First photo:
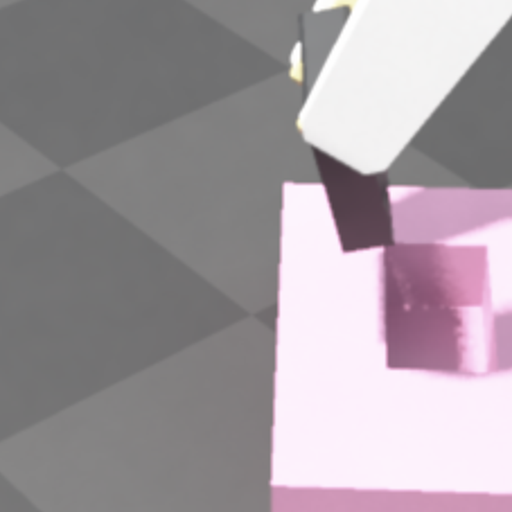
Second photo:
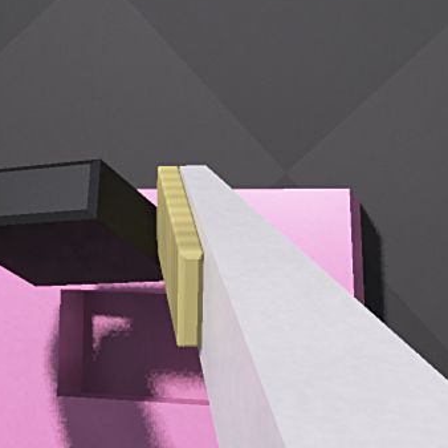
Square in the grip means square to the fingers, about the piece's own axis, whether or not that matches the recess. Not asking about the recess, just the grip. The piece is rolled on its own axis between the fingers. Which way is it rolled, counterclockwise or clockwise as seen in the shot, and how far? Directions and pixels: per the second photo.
Clockwise, 7°
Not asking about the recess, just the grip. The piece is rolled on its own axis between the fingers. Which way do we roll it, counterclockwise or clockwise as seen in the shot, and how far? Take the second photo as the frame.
Counterclockwise, 7°
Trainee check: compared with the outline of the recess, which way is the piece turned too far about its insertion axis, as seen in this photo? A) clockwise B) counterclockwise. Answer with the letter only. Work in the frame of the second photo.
B
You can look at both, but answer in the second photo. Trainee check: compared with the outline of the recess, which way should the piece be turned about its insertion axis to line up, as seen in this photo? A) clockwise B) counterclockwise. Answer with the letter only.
A
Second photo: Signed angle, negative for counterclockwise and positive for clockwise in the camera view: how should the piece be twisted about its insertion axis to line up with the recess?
2°
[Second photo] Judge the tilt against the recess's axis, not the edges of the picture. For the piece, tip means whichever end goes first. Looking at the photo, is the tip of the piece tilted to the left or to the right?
To the right.
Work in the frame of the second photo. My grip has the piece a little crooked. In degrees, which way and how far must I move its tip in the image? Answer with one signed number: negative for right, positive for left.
8°
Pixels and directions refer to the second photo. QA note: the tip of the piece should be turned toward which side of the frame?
Left
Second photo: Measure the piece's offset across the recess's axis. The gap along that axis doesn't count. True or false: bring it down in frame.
True
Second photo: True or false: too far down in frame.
False
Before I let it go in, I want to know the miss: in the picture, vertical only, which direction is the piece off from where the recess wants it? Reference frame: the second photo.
Up
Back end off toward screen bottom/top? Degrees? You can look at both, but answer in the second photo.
Toward screen top, 14°
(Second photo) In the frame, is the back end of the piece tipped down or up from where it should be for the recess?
up
